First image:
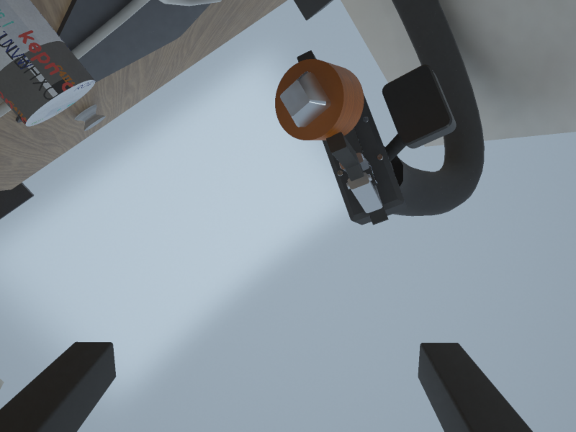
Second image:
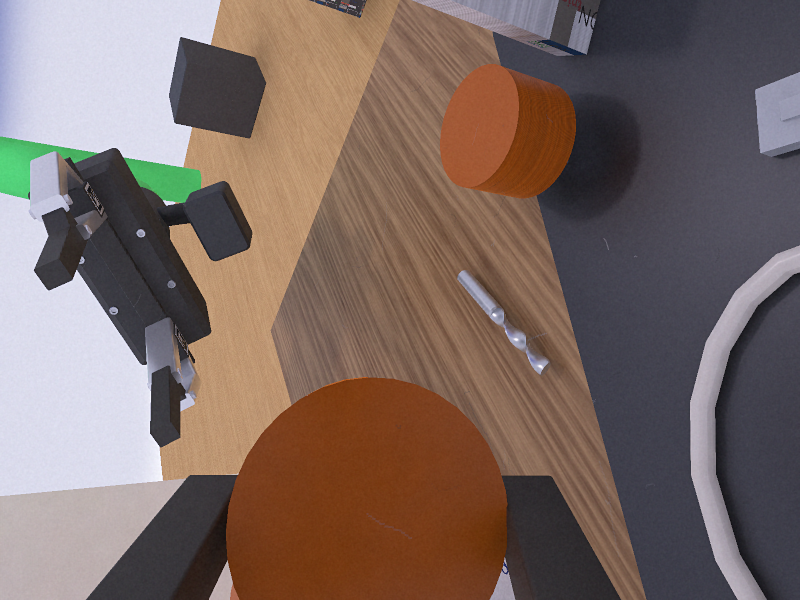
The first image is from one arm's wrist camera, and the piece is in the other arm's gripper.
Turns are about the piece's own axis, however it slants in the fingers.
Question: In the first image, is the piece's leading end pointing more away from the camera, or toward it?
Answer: Toward
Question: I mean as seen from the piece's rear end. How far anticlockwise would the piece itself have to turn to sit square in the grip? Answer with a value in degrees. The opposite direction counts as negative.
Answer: 8.5
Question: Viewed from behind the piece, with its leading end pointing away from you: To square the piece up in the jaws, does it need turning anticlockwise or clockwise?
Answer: Anticlockwise
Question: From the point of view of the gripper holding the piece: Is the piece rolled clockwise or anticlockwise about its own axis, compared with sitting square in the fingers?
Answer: Clockwise
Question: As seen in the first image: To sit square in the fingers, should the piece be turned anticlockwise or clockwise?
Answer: Clockwise
